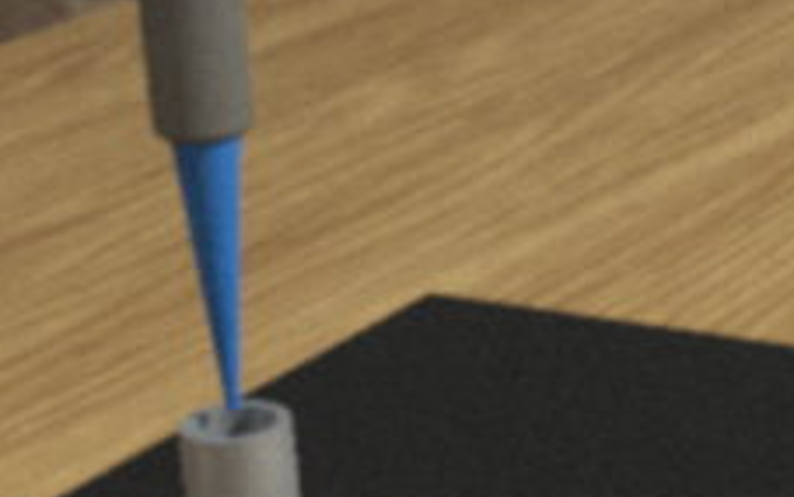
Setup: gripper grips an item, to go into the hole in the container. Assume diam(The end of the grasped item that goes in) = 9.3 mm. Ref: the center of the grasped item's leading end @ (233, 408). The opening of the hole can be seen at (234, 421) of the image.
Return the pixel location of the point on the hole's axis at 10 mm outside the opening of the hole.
(227, 351)
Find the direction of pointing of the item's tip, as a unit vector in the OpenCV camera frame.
[0.05, 0.93, 0.37]
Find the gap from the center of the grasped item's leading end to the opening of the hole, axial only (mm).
1 mm
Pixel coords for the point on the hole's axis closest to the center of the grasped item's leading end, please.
(233, 413)
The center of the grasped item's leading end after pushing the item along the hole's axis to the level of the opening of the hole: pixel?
(234, 416)
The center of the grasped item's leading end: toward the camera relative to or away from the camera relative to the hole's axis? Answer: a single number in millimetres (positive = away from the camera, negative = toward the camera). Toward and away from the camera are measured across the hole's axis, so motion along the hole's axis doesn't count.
2
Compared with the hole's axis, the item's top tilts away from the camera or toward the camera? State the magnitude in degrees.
0 degrees
